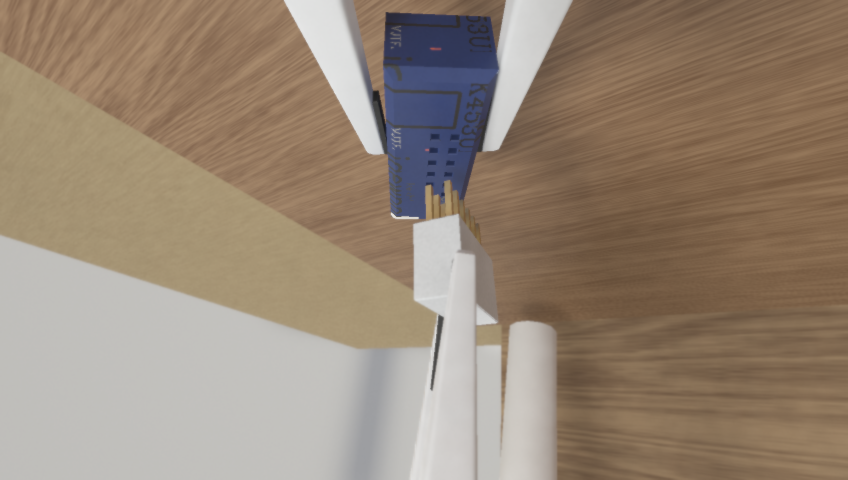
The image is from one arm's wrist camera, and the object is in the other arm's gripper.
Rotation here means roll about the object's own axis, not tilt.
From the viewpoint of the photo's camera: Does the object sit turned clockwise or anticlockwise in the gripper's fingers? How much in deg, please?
Anticlockwise, 26 deg
